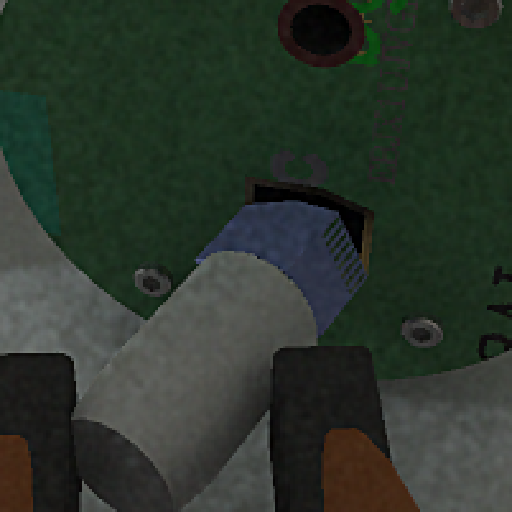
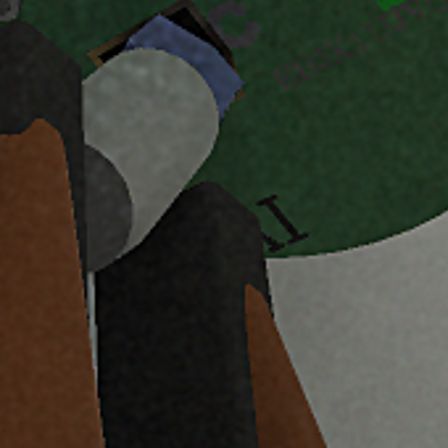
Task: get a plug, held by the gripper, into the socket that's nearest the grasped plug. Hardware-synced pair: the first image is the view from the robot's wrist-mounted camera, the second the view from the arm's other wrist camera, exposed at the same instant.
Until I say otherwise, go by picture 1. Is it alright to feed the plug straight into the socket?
Not yet. Tilt the plug's back end 18° right and 3° toward the camera, pivoting on its leading end. Twist it 30° clockwise, as seen from its back end. Move the plug 0.0007 m left and 0.0011 m away from the camera. Then push it straight in.
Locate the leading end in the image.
(309, 245)
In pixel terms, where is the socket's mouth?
(306, 234)
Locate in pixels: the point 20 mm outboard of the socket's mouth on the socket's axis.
(268, 365)
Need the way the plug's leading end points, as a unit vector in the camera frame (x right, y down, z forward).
[0.59, -0.57, 0.57]
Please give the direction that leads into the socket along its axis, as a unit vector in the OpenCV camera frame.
[0.31, -0.65, 0.69]
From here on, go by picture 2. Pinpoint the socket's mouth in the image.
(172, 70)
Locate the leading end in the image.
(181, 84)
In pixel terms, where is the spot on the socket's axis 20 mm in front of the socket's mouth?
(151, 176)
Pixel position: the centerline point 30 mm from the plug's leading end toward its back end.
(89, 179)
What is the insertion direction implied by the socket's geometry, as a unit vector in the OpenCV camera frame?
[0.21, -0.48, 0.85]
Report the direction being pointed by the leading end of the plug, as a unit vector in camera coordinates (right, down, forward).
[0.40, -0.22, 0.89]
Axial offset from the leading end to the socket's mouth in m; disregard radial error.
0.0026 m
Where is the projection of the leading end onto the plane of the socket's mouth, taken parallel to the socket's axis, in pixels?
(183, 71)
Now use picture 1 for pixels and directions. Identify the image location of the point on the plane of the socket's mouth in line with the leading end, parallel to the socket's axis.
(314, 229)
